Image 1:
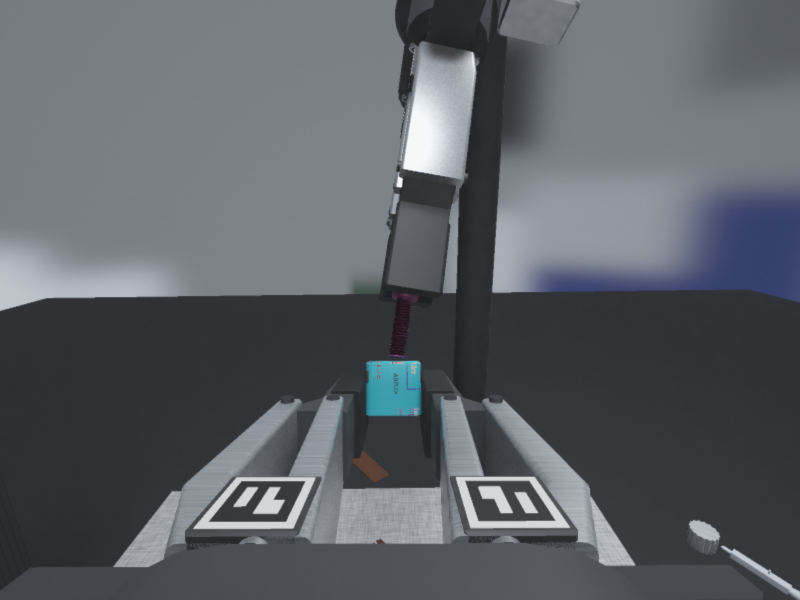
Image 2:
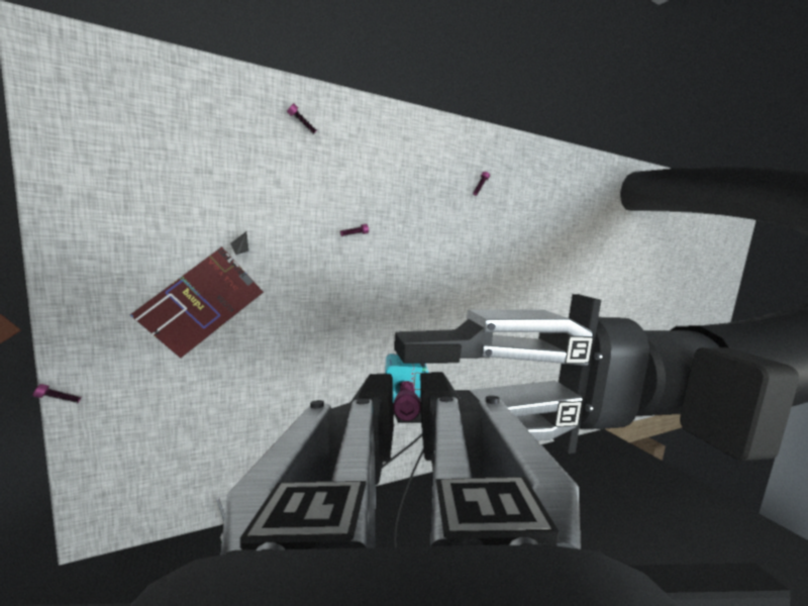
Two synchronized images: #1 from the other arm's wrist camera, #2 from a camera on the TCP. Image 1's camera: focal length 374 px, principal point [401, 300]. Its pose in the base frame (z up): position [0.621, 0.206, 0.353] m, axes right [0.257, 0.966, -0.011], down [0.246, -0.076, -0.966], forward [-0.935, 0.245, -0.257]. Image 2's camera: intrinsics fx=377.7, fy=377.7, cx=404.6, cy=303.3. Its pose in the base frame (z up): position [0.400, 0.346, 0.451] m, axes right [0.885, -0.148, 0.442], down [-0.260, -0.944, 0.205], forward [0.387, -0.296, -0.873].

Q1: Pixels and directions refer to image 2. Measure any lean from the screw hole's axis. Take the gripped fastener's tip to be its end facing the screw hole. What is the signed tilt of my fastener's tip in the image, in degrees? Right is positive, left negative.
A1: 3°
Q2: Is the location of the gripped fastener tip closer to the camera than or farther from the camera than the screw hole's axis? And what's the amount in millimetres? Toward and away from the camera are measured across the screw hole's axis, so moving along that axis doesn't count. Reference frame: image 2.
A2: 2.0 mm closer
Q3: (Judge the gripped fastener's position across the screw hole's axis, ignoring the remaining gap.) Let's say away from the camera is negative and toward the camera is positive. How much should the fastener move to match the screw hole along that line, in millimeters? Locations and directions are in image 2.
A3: -2.0 mm
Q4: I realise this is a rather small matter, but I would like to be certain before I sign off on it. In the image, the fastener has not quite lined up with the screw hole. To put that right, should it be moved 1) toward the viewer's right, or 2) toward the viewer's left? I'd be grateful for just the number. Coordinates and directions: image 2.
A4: 2
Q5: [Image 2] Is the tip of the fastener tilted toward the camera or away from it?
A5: away
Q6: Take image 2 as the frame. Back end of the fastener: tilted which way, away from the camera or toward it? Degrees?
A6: Toward the camera, 9°
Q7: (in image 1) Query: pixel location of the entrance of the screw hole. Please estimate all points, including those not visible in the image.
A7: [391, 361]
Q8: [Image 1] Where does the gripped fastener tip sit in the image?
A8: [396, 357]
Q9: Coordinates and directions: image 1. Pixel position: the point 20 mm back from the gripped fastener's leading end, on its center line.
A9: [402, 314]
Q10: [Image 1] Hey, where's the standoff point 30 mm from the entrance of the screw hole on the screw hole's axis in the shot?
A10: [391, 297]
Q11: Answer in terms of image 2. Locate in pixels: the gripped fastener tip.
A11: [407, 387]
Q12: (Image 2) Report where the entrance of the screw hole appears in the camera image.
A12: [402, 390]
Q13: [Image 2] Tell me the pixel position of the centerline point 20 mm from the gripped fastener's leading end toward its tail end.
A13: [407, 398]
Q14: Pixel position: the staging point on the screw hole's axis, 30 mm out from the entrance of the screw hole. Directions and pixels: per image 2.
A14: [405, 417]
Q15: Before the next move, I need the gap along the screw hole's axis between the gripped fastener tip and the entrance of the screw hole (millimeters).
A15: 2.0
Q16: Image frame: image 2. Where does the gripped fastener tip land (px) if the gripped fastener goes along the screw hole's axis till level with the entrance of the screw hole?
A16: [407, 386]
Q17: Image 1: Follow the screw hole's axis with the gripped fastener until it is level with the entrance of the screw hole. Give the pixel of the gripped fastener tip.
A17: [396, 361]
